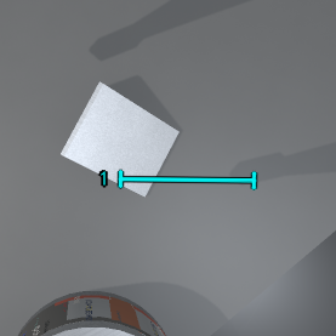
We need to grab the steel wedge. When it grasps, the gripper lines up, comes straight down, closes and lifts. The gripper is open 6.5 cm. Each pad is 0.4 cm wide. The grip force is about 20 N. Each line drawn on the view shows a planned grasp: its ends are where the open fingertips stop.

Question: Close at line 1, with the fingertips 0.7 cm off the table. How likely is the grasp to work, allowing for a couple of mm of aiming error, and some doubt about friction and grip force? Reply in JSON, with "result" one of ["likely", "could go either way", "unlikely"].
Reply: {"result": "unlikely"}
